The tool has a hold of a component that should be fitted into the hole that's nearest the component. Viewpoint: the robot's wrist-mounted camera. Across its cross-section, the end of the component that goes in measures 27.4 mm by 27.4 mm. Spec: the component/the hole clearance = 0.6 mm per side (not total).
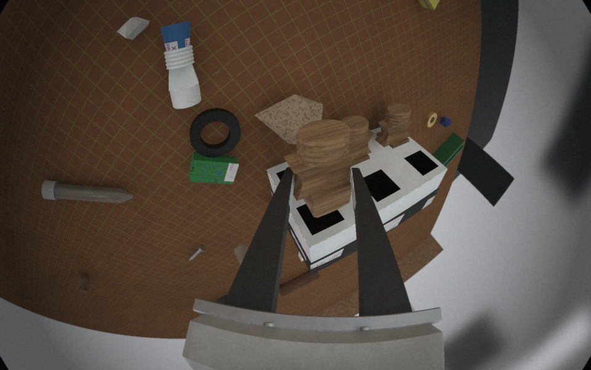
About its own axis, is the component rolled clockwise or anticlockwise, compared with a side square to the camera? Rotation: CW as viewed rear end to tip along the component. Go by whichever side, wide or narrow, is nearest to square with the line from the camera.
Anticlockwise

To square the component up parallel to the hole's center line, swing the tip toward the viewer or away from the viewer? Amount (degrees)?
2.9 deg away

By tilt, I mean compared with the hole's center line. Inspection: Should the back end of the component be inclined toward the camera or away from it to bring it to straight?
The back end should be inclined 2.9° toward the camera.

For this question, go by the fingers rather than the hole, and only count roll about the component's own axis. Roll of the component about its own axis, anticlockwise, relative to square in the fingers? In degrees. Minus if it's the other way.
+27.7

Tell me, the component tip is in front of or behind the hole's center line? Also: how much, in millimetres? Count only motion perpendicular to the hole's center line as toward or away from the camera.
1 mm in front

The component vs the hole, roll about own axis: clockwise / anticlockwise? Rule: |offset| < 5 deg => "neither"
neither

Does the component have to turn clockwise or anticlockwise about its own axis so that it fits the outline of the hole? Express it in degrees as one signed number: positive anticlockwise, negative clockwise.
+2.4
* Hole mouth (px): (319, 213)
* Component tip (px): (322, 206)
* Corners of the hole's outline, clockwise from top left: (296, 208), (326, 194), (344, 219), (312, 235)
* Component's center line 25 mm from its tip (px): (323, 182)
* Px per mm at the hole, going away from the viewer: 1.0
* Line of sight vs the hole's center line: 33.3 deg
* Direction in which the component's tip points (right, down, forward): [0.08, 0.69, 0.72]
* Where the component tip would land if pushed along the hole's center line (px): (322, 214)
